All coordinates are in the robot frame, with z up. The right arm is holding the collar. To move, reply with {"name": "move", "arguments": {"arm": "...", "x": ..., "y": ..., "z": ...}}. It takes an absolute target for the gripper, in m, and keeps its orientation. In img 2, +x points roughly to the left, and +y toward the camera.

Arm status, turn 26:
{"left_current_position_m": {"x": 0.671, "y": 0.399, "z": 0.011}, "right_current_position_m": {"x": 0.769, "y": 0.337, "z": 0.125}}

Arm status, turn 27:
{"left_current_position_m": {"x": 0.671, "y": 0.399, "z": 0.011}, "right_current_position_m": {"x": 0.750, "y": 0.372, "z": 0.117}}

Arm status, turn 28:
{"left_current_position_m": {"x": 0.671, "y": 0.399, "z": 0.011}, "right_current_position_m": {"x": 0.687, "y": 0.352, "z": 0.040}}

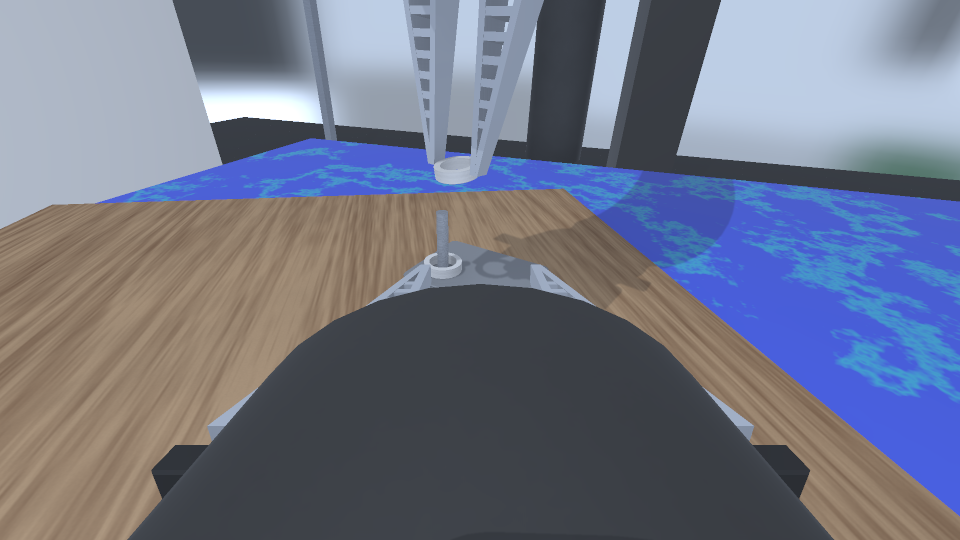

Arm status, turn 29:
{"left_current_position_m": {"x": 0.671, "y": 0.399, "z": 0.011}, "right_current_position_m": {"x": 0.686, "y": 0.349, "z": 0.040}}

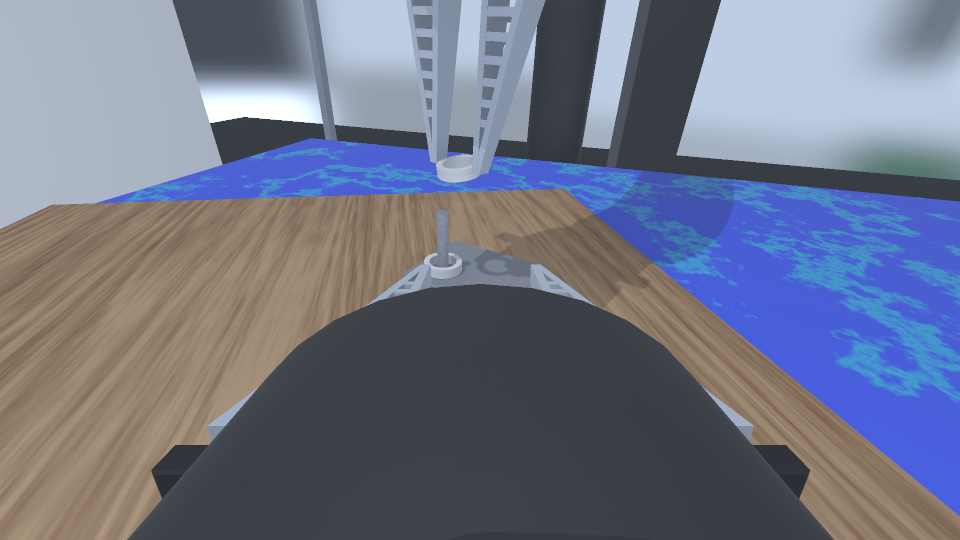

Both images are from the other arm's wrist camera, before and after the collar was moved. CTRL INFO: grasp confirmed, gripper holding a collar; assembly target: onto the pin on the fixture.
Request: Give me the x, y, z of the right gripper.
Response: {"x": 0.686, "y": 0.349, "z": 0.040}
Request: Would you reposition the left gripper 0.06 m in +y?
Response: {"name": "move", "arguments": {"arm": "left", "x": 0.671, "y": 0.459, "z": 0.011}}
